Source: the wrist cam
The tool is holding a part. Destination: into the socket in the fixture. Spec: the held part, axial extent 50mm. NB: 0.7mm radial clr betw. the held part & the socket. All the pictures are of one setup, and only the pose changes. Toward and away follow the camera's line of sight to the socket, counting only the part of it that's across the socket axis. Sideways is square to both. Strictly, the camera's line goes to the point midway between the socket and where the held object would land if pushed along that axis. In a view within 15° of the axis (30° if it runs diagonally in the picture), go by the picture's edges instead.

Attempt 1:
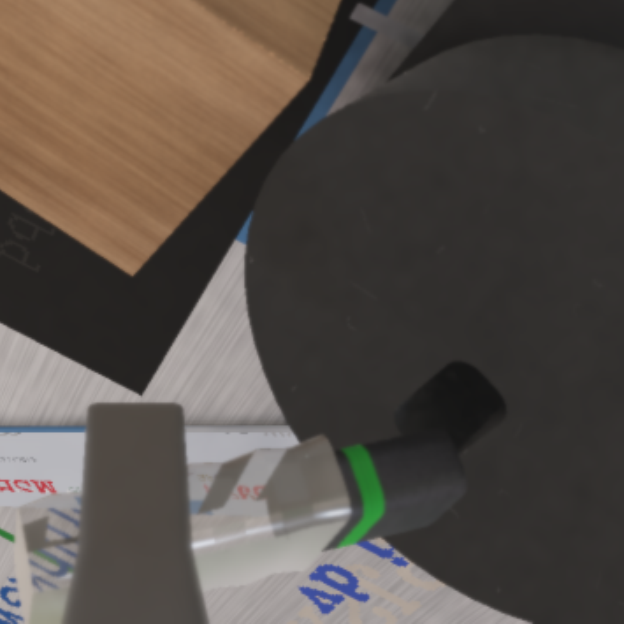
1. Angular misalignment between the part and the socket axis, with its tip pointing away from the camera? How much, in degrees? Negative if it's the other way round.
-17.2
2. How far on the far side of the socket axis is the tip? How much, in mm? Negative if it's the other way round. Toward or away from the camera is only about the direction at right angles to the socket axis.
-3.1
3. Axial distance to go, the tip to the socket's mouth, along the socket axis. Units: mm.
12.3 mm

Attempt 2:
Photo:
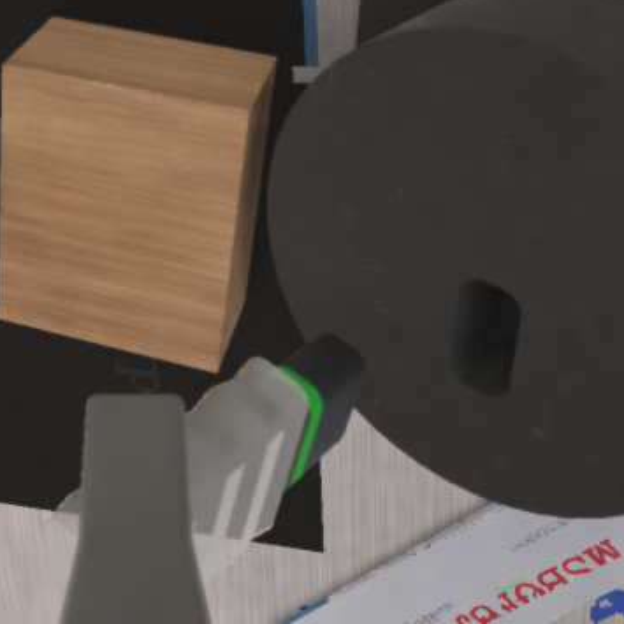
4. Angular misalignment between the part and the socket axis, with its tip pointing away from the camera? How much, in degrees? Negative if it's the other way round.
0.0
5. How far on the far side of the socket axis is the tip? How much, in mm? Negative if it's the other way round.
5.7
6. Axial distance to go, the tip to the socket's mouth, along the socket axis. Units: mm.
22.9 mm

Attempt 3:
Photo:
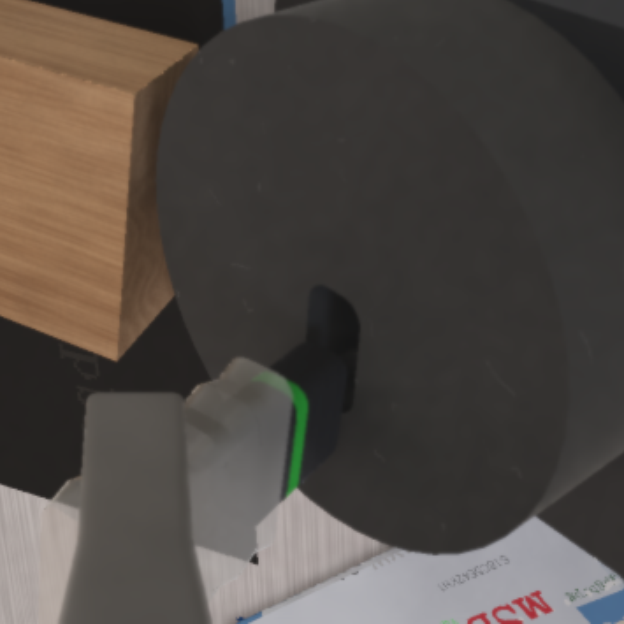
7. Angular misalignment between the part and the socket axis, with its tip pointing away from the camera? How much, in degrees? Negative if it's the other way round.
12.4
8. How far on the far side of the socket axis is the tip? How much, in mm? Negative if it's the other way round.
5.8
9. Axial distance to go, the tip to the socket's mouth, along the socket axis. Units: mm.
1.5 mm
